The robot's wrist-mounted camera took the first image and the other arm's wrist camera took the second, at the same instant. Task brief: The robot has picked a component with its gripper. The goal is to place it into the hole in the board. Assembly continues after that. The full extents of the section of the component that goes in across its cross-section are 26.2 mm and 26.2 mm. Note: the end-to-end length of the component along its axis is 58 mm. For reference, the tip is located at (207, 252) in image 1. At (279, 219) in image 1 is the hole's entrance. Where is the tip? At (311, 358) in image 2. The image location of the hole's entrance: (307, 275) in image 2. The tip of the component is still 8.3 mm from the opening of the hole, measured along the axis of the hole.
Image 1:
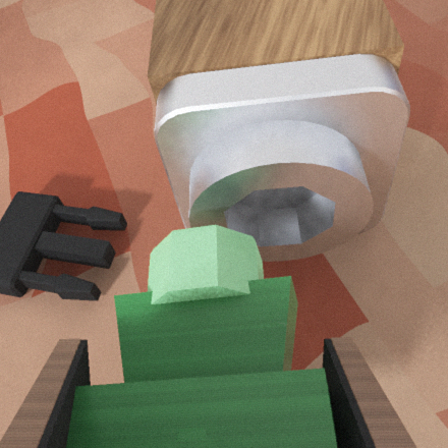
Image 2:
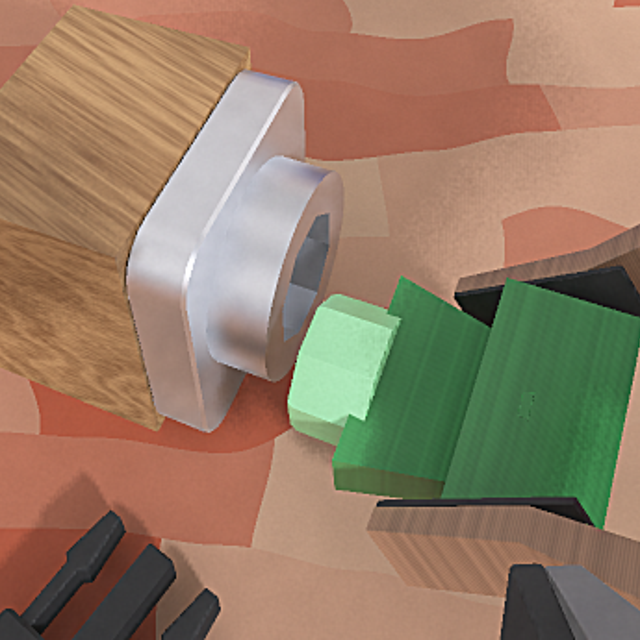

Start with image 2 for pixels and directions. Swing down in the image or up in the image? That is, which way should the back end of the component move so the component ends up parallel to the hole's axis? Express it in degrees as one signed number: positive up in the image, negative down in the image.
0

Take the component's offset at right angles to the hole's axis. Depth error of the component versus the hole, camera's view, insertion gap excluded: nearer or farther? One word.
nearer

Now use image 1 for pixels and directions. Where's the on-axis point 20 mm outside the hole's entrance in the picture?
(289, 293)

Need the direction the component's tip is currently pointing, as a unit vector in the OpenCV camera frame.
[0.00, -0.75, 0.66]

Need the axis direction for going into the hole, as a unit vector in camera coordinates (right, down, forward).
[0.00, -0.75, 0.66]

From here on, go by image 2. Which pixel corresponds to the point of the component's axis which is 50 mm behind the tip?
(565, 449)

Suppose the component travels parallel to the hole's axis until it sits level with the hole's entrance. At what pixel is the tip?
(273, 345)

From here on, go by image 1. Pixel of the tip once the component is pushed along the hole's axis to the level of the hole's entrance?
(206, 223)

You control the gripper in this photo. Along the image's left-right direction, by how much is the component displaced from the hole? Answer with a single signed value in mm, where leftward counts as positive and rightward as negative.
+19.1 mm

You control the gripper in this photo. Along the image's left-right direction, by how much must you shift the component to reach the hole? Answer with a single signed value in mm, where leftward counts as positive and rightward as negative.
-19.1 mm
